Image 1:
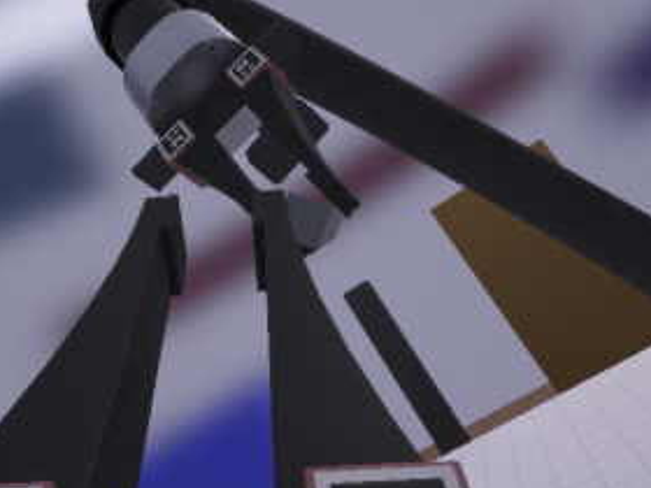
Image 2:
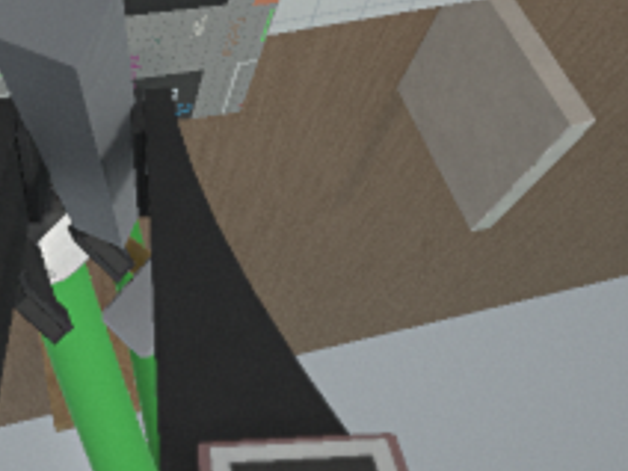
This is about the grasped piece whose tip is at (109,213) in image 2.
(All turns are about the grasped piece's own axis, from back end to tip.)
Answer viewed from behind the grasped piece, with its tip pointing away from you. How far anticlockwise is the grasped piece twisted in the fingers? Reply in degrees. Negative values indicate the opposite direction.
-26
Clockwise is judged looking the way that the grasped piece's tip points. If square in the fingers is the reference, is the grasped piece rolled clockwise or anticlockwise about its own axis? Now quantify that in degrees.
26 deg clockwise
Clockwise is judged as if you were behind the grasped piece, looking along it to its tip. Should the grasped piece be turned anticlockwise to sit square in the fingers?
Yes
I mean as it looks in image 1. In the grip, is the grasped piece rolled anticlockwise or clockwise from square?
Anticlockwise
